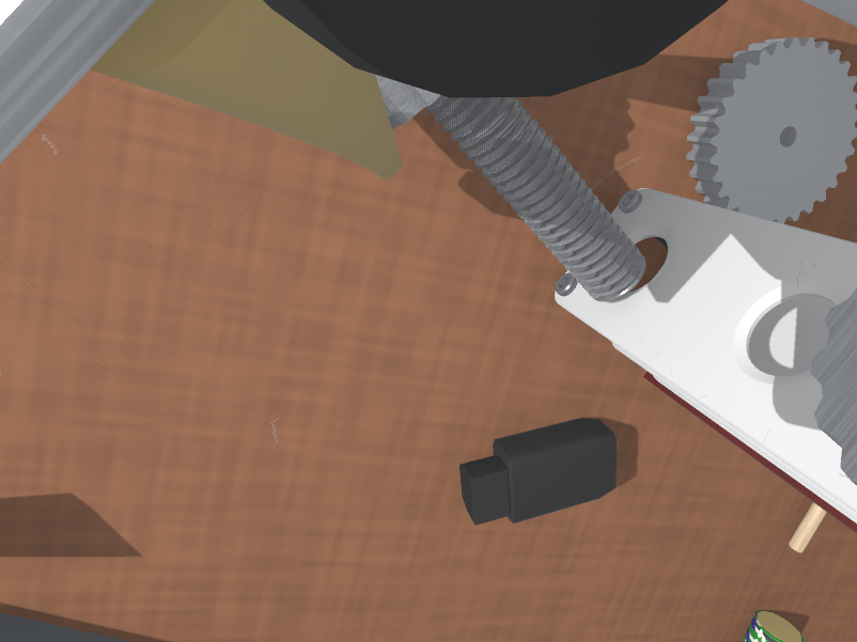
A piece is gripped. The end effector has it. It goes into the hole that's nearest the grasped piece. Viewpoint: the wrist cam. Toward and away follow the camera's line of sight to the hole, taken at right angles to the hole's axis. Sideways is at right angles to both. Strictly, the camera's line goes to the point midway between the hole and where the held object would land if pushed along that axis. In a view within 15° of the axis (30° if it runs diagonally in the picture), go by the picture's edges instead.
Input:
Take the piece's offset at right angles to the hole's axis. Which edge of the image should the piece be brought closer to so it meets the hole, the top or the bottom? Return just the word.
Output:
top
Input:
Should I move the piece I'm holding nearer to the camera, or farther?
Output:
I should move it farther.
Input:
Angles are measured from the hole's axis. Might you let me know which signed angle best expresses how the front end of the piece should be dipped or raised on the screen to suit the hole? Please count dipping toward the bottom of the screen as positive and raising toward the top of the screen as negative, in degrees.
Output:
-8°
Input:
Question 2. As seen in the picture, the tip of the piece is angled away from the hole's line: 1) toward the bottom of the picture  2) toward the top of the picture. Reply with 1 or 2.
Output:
1
